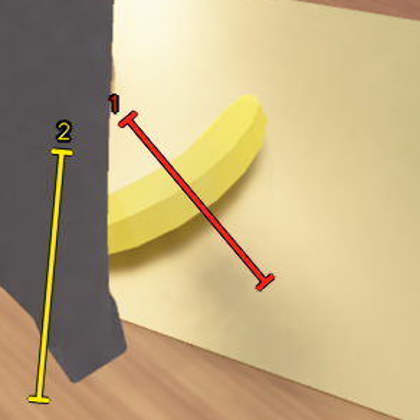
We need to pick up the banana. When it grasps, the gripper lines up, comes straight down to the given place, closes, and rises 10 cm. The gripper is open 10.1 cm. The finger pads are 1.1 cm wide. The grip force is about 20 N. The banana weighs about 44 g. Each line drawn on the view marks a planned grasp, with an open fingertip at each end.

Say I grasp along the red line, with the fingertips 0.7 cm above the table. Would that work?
Yes
